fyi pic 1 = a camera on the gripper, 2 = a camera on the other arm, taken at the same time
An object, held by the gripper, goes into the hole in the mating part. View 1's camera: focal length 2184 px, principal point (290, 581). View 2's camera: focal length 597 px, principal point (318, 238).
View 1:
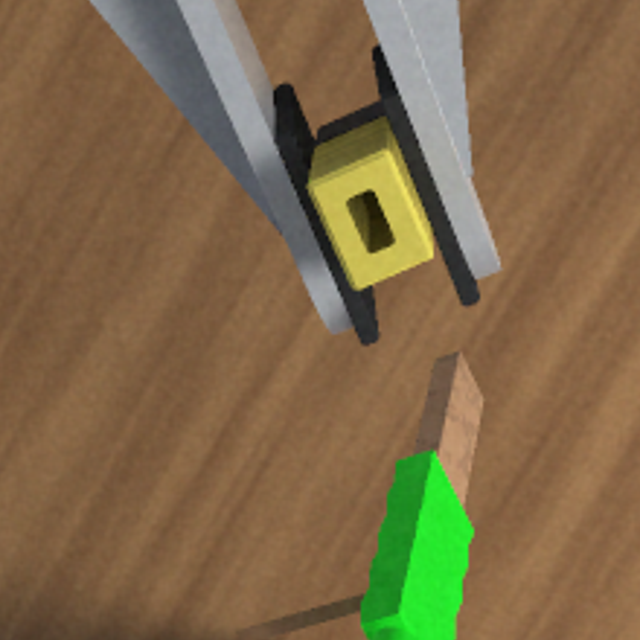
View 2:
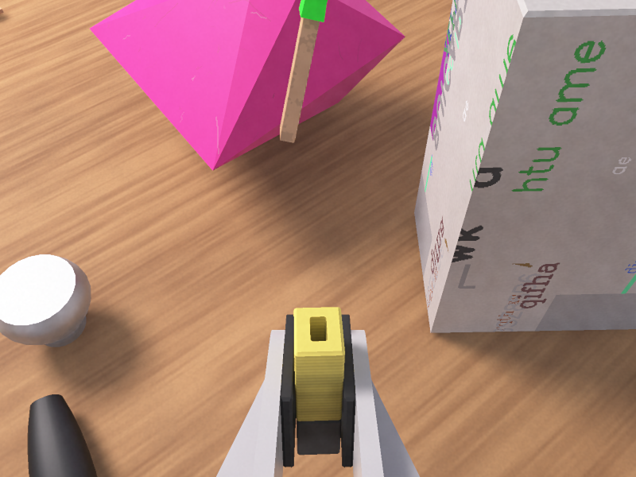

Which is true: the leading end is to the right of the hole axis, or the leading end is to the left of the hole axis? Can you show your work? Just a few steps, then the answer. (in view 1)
Leading end at (459, 378), hole at (370, 221)
Gap along the axis ≈ 25.6 mm
Pushed straight in, it lands at (449, 280)
Its miss has a component of 80.1 px to the right
Scale that way ≈ 13.73 px/mm
Offset = 80.1 / 13.73 = 5.8 mm
Answer: Right
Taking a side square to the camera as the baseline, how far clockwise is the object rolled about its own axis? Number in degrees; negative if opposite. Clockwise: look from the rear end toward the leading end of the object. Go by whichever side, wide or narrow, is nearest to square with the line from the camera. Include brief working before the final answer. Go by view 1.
Across its leading end, its midline runs from (447, 383) to (472, 374)
Square to the camera, that would run from (446, 376) to (473, 381)
So it's rolled about 33° anticlockwise
Answer: -33
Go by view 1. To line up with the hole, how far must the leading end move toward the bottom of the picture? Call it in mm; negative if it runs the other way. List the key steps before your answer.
Leading end at (459, 378), hole at (370, 221)
Gap along the axis ≈ 25.6 mm
Pushed straight in, it lands at (449, 280)
Its miss has a component of 57.4 px toward the bottom of the picture
Scale that way ≈ 13.51 px/mm
Offset = 57.4 / 13.51 = 4.2 mm
Answer: -4.2
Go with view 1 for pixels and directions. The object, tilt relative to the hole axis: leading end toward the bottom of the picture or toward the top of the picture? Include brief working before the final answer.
Leading end at (459, 378)
20 mm back along its center line: (421, 561)
If it were straight, that would be at (470, 483)
The difference has a component of 82.9 px toward the bottom of the picture
At about 17.27 px/mm, that's 82.9 / 17.27 = 4.8 mm
Its rear end leans asin(4.8 / 20) = 14° that way, so its leading end points toward the top of the picture
Answer: Up
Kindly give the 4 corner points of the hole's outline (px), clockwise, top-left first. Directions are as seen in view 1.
(344, 200), (372, 187), (397, 243), (368, 255)
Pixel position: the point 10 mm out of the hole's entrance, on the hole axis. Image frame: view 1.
(369, 253)
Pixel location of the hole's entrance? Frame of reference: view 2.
(318, 328)
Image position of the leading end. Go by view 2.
(286, 136)
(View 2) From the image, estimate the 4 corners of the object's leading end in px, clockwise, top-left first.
(279, 129), (293, 131), (294, 143), (279, 140)
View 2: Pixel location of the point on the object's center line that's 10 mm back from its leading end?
(304, 48)
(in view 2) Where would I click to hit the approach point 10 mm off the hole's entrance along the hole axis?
(318, 273)
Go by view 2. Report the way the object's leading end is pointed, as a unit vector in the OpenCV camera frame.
[-0.21, 0.86, 0.46]
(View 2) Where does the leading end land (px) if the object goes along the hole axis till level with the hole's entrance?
(291, 296)
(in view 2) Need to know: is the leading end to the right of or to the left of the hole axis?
Left
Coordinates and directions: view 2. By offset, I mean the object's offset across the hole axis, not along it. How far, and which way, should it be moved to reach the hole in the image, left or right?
3.6 mm right
